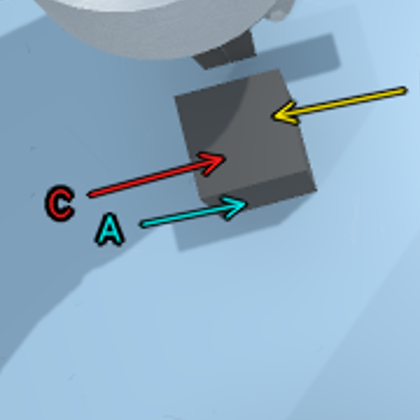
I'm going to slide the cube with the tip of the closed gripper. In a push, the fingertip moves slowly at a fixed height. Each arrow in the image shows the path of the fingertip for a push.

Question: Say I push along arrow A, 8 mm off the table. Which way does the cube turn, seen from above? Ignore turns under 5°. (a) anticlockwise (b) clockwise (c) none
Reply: a
